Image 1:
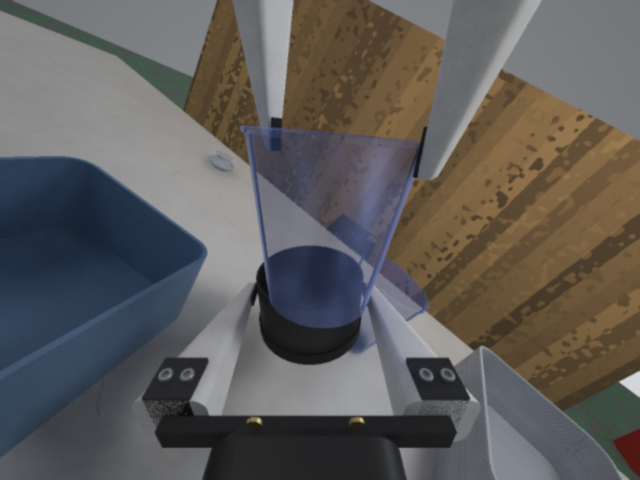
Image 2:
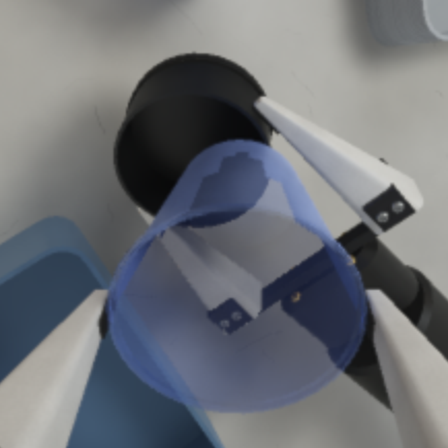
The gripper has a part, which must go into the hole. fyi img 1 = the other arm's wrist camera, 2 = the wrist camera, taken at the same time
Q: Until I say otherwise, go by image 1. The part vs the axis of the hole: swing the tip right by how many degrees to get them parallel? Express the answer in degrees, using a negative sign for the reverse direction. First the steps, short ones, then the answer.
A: Tip at [318, 293]
50 mm back along its center line: [327, 204]
If it were straight, that would be at [318, 207]
The difference has a component of 8.7 px right
At about 2.17 px/mm, that's 8.7 / 2.17 = 4.0 mm
Its tail end leans asin(4.0 / 50) = 5° that way, so its tip points left
=> 5
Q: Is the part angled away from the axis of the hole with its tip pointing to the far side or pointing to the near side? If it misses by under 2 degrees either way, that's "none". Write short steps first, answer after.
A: Tip at [318, 293]
50 mm back along its center line: [327, 204]
If it were straight, that would be at [318, 207]
The difference has a component of 3.4 px to the far side
At about 0.79 px/mm, that's 3.4 / 0.79 = 4.3 mm
Its tail end leans asin(4.3 / 50) = 5° that way, so its tip points to the near side
=> near side
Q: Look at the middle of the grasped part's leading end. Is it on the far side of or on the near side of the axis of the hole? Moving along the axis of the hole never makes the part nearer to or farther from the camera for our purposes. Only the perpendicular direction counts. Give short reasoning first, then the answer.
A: Image 1: tip at [318, 293], hole at [309, 271]
Image 2: tip at [240, 196], hole at [193, 164]
Let g be the gap along the axis, d the offset away from image 1's camera, and s the offset to the right in image 1
s ≈ 4.8 mm
In image 1 it looks -11.5 mm out along the axis: 0.81 g + 0.59 d - 0.01 s = -11.5
In image 2 it looks 10.2 mm out along the axis: 0.51 g - 0.5 d - 0.7 s = 10.2
Solving: g = 3.2 mm, d = -23.8 mm
=> near side
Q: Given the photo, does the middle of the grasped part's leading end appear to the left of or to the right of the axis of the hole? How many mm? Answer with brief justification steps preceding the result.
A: Tip at [318, 293], hole at [309, 271]
Gap along the axis ≈ 3.3 mm
Pushed straight in, it lands at [318, 297]
Its miss has a component of 8.1 px right
Scale that way ≈ 1.69 px/mm
Offset = 8.1 / 1.69 = 4.8 mm
=> 4.8 mm right
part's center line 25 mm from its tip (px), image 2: [239, 225]
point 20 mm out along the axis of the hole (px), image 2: [188, 190]
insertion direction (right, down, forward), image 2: [0.00, -0.53, 0.85]
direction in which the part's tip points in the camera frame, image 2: [0.00, -0.42, 0.91]
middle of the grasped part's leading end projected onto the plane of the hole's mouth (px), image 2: [240, 192]
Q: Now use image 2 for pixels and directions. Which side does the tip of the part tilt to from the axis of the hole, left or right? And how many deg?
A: 1 degree right
